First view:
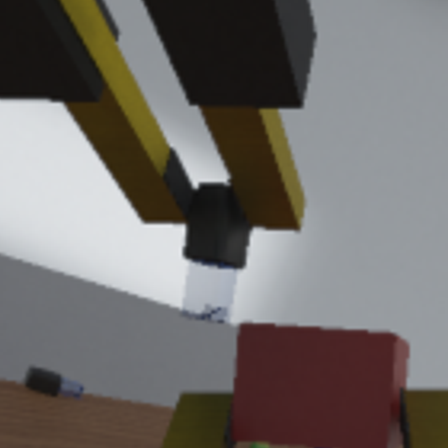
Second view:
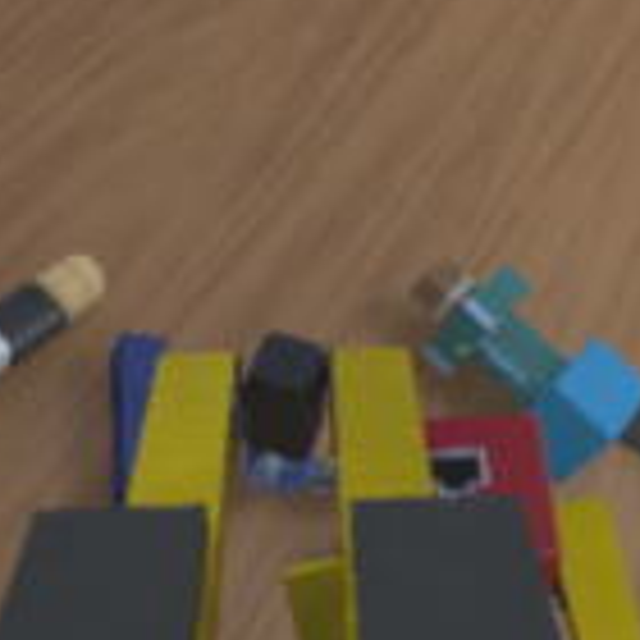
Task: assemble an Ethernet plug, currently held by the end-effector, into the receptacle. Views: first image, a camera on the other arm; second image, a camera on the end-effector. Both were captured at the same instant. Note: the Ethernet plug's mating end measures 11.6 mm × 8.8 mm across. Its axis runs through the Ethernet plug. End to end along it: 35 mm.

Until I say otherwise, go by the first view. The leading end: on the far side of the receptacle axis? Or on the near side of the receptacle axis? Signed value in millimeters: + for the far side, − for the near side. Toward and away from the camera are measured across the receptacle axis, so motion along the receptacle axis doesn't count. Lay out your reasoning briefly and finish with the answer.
The first view: leading end at x=205, y=320, receptacle at x=332, y=333
The second view: leading end at x=280, y=474, receptacle at x=452, y=468
Let g be the gap along the axis, d the offset away from the first view's camera, and s the offset to the right in the first view
s ≈ -33.7 mm
In the first view it looks 0.7 mm out along the axis: 1.0 g - 0.06 d = 0.7
In the second view it looks -5.8 mm out along the axis: 0.57 g + 0.73 d + 0.38 s = -5.8
Solving: g = 1.2 mm, d = 8.6 mm
Answer: 8.6

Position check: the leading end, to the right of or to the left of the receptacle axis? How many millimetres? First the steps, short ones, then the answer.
Leading end at x=205, y=320, receptacle at x=332, y=333
Gap along the axis ≈ 1.1 mm
Pushed straight in, it lands at x=204, y=324
Its miss has a component of 128.2 px left
Scale that way ≈ 3.81 px/mm
Offset = 128.2 / 3.81 = 33.6 mm
Answer: 33.6 mm left

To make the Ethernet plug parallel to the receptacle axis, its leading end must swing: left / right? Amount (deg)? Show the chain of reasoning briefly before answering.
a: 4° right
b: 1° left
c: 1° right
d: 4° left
Leading end at x=205, y=320
30 mm back along its center line: x=222, y=208
If it were straight, that would be at x=213, y=207
The difference has a component of 9.0 px right
At about 3.83 px/mm, that's 9.0 / 3.83 = 2.3 mm
Its tail end leans asin(2.3 / 30) = 4° that way, so its leading end points left
Answer: a

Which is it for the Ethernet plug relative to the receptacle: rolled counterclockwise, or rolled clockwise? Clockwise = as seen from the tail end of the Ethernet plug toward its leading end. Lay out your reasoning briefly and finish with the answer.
Across its leading end, its midline runs from x=188, y=317 to x=222, y=322
Matched to the receptacle, that would run from x=184, y=316 to x=225, y=323
So it's rolled about 20° clockwise
Answer: Clockwise

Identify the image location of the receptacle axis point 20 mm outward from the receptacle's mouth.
x=338, y=257

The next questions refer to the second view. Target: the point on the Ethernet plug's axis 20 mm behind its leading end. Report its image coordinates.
x=284, y=413

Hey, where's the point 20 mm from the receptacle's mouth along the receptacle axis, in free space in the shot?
x=460, y=407

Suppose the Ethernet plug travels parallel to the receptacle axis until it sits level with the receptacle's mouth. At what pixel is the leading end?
x=280, y=477

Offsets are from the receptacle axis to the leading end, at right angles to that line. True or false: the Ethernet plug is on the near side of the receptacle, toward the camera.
True
